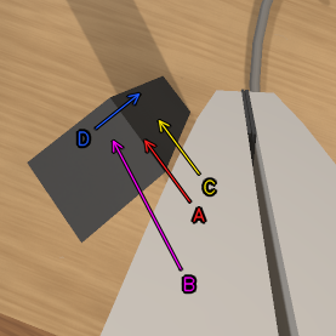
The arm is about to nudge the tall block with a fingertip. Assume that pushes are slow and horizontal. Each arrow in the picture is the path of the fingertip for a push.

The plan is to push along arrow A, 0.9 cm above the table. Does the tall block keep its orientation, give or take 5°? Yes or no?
No
